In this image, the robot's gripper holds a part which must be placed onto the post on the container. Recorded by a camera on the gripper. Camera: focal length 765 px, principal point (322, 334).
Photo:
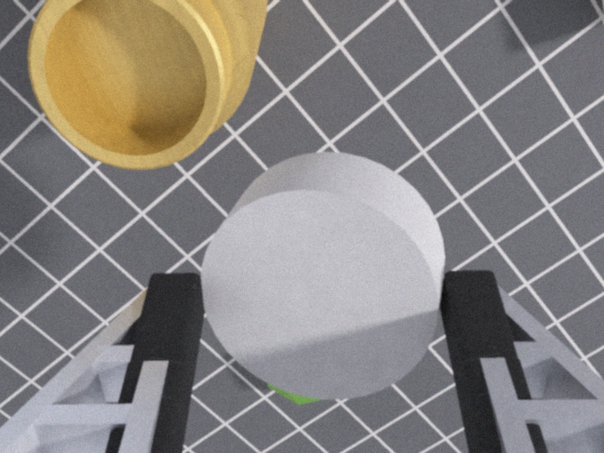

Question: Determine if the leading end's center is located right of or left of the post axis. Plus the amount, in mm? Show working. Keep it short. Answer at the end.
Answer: Leading end at (334, 256), post at (126, 79)
Gap along the axis ≈ 12.1 mm
Pushed straight on, it lands at (333, 222)
Its miss has a component of 233.4 px right
Scale that way ≈ 6.23 px/mm
Offset = 233.4 / 6.23 = 37.5 mm
Answer: Right, 37.5 mm
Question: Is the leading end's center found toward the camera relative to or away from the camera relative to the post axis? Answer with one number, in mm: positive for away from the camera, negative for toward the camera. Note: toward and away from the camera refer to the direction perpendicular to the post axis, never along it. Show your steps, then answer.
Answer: Leading end at (334, 256), post at (126, 79)
Gap along the axis ≈ 12.1 mm
Pushed straight on, it lands at (333, 222)
Its miss has a component of 85.5 px away from the camera
Scale that way ≈ 5.82 px/mm
Offset = 85.5 / 5.82 = 14.7 mm
Answer: 14.7
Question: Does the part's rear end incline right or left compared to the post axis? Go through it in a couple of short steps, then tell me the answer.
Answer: Leading end at (334, 256)
10 mm back along its center line: (322, 287)
If it were straight, that would be at (336, 288)
The difference has a component of 13.0 px left
At about 6.67 px/mm, that's 13.0 / 6.67 = 1.9 mm
Its rear end leans asin(1.9 / 10) = 11° that way, so its leading end points right
Answer: Left
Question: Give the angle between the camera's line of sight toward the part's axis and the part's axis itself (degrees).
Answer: 29°
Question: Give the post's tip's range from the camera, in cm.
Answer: 12.8 cm
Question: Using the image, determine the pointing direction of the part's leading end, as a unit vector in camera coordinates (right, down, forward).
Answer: [0.19, -0.54, 0.82]
